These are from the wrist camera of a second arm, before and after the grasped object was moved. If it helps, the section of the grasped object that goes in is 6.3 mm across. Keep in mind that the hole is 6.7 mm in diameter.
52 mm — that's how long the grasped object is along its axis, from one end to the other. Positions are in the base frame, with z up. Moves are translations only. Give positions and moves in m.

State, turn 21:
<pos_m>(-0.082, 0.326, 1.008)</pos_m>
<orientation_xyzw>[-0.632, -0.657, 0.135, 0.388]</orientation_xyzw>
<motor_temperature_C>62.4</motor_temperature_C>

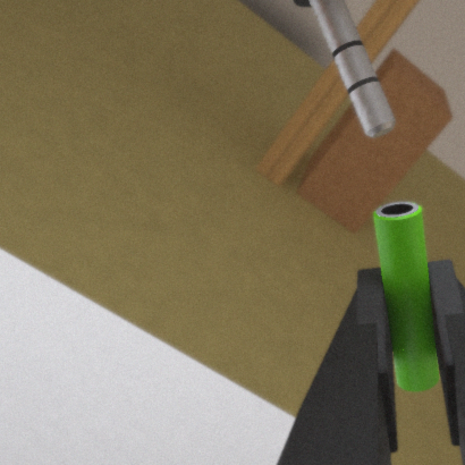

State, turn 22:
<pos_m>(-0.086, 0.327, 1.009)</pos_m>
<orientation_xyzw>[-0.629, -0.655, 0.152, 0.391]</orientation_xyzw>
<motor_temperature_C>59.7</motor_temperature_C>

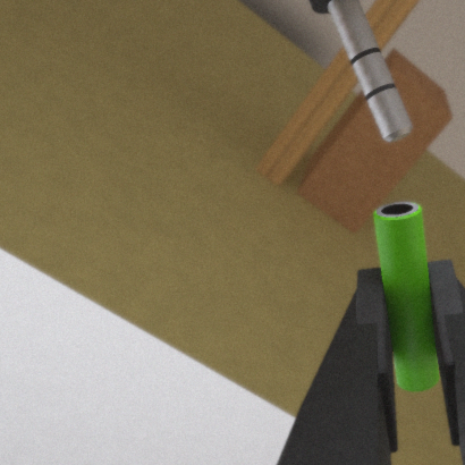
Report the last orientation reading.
[-0.629, -0.655, 0.152, 0.391]
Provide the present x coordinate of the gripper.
-0.086
